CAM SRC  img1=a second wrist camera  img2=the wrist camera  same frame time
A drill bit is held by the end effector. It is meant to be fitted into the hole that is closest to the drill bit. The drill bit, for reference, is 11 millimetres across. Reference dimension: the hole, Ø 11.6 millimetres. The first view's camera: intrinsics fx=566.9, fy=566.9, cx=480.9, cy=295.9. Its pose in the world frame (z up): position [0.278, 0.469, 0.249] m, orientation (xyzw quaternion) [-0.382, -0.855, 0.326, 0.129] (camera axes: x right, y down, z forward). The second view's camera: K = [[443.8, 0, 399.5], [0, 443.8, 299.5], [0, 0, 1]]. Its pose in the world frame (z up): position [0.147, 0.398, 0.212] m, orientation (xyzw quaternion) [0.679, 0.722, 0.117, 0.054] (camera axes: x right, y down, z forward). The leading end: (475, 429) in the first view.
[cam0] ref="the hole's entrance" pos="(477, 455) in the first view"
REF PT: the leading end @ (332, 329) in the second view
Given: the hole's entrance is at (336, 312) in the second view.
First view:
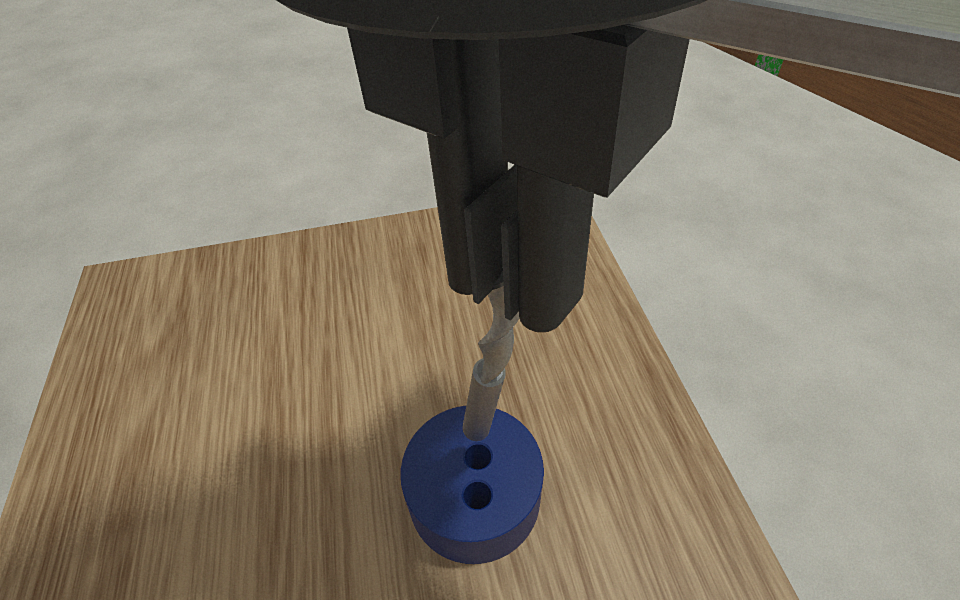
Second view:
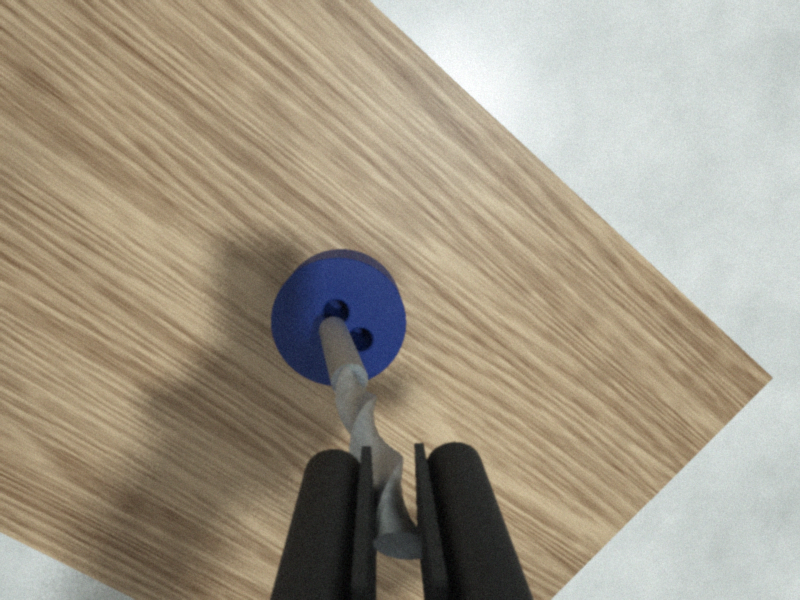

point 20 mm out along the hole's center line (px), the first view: (476, 434)
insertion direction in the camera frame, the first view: [0.03, 0.66, 0.75]
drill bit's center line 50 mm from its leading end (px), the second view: (349, 380)
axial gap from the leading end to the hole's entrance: 24 mm
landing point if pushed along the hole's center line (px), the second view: (336, 312)
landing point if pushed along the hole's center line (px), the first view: (477, 456)
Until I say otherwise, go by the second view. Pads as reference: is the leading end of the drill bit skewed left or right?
left
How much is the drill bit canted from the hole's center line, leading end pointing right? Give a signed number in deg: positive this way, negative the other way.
-9.2
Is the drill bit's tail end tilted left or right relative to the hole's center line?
right
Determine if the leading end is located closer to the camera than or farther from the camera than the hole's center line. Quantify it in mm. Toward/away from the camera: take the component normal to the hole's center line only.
0 mm
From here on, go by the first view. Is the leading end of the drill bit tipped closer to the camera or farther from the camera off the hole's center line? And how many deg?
farther, 6.7 degrees
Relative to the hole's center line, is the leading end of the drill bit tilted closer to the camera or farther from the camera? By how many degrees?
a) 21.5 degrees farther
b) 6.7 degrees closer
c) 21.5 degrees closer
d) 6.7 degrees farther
d
